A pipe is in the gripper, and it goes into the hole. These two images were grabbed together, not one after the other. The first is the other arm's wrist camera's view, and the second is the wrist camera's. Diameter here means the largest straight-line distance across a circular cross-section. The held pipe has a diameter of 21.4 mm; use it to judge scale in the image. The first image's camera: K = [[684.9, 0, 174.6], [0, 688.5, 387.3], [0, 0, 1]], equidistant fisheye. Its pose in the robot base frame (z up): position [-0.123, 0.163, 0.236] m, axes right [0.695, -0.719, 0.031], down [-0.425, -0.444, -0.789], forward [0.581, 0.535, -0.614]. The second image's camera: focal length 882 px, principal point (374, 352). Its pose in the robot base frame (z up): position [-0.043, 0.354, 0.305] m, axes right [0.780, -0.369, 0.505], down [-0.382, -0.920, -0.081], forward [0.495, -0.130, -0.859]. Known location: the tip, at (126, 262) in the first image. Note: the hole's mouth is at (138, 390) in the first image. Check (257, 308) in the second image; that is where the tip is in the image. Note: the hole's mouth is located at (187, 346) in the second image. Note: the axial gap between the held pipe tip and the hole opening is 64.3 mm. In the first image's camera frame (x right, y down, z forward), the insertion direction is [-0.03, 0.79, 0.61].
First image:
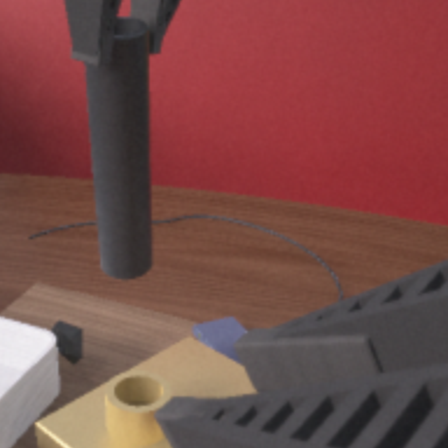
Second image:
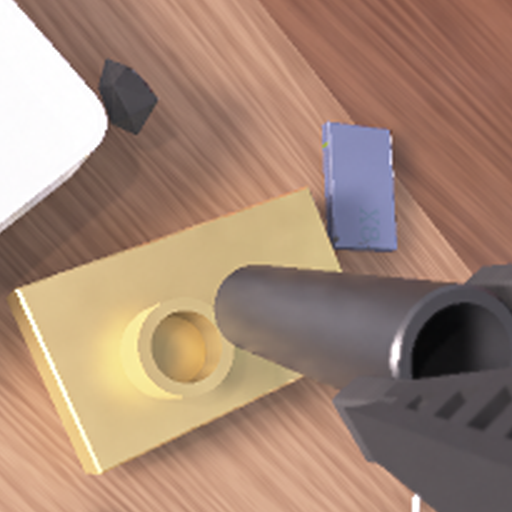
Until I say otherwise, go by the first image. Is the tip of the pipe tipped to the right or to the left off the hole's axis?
right

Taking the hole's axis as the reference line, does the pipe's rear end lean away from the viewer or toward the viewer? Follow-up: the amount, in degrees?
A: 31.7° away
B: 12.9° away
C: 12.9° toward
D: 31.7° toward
C

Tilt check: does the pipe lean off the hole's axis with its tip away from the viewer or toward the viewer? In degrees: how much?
12.9° away

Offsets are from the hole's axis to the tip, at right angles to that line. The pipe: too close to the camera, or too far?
Too far

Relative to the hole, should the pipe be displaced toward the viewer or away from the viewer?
Toward the viewer

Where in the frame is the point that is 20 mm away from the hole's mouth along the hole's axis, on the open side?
(138, 354)

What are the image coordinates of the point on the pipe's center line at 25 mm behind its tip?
(124, 212)

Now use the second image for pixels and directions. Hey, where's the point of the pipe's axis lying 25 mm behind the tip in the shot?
(289, 316)

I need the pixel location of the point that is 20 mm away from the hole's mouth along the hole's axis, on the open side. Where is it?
(209, 340)

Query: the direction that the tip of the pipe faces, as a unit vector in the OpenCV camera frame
[-0.40, -0.12, 0.91]

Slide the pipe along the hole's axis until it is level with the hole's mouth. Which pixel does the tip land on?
(175, 334)

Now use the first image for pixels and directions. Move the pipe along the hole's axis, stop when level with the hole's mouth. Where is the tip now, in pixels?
(128, 387)

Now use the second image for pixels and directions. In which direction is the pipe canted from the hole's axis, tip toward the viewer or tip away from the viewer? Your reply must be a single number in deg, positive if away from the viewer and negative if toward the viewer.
9.4
